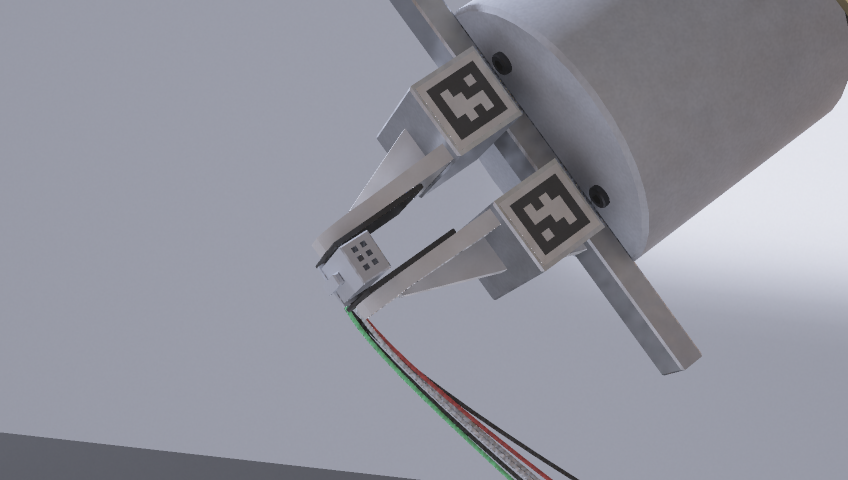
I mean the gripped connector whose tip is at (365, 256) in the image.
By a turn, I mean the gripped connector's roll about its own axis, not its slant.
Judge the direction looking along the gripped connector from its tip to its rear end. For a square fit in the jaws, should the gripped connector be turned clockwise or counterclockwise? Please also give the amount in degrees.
2 deg counterclockwise
